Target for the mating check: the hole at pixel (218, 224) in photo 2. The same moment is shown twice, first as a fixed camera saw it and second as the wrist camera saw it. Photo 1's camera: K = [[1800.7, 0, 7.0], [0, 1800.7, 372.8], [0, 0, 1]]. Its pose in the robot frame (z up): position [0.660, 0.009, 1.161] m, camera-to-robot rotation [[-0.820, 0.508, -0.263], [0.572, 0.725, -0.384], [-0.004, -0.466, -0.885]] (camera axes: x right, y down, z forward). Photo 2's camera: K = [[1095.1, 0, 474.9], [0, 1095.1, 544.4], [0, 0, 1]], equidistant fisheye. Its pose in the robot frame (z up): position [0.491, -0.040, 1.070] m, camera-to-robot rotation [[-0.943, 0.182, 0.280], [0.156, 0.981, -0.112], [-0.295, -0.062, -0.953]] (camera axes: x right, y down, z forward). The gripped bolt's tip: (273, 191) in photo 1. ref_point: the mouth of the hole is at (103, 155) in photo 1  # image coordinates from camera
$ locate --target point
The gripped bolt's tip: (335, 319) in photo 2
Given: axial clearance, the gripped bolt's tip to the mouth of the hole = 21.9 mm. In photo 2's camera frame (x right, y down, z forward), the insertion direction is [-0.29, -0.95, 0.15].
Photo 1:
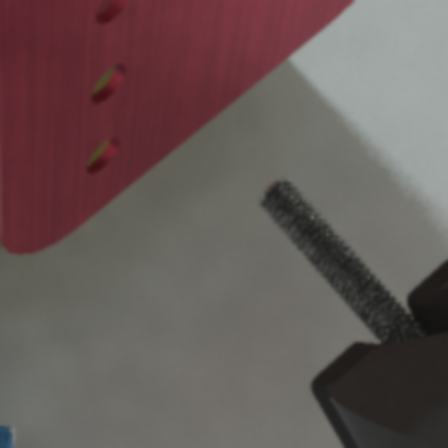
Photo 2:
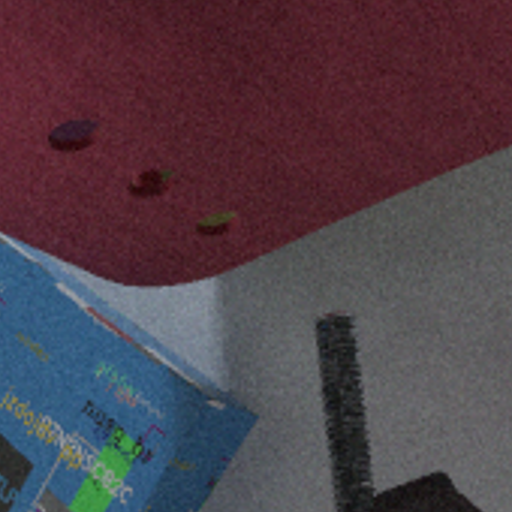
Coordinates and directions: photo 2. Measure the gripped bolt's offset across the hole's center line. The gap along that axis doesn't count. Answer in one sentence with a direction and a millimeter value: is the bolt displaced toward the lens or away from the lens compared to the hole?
It is displaced 5 mm toward the lens.
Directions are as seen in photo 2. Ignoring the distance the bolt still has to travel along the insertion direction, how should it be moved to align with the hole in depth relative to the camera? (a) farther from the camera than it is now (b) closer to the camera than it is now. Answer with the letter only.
a
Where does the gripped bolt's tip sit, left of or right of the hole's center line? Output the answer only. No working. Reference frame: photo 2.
Right
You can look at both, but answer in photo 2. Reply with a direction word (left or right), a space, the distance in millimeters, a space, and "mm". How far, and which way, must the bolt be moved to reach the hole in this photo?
left 12 mm
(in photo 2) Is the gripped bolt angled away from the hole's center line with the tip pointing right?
Yes
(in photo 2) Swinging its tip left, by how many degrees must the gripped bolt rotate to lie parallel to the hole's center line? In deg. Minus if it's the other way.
9
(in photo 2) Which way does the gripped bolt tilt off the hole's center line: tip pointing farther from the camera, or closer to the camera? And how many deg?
Closer, 3°
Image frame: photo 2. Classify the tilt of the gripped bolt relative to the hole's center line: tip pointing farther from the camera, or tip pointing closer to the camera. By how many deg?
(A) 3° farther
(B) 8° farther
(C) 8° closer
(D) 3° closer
D
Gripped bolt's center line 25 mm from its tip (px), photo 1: (382, 313)
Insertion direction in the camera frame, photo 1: [-0.68, -0.64, 0.34]
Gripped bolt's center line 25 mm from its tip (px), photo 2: (354, 499)
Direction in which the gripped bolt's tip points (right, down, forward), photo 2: [-0.13, -0.98, 0.12]
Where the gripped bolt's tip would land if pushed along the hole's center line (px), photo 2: (297, 184)
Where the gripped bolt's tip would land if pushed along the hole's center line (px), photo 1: (167, 103)
